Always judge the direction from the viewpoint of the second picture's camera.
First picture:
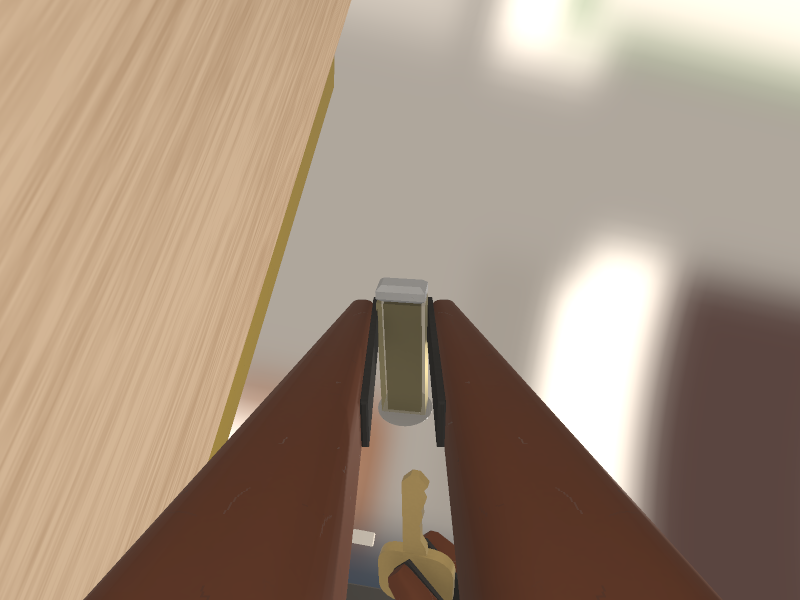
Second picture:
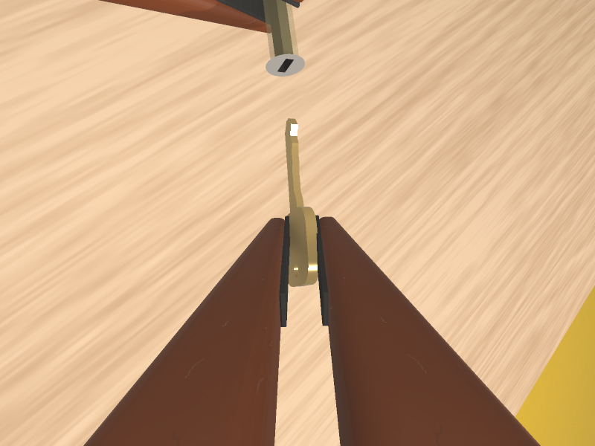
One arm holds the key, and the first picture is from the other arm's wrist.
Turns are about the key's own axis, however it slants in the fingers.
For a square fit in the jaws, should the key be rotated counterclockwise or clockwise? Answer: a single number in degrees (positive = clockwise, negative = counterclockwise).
-19

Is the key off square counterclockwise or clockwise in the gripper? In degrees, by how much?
Clockwise, 19°

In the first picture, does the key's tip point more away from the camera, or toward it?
Toward
